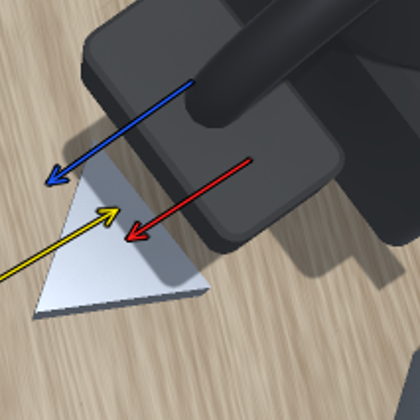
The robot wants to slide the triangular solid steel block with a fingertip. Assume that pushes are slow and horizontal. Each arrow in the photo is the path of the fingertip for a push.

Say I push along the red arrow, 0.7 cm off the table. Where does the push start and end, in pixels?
From [249, 160] to [128, 238]

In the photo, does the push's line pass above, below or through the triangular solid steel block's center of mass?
Through it

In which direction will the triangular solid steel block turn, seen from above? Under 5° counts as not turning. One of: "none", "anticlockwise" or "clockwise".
none
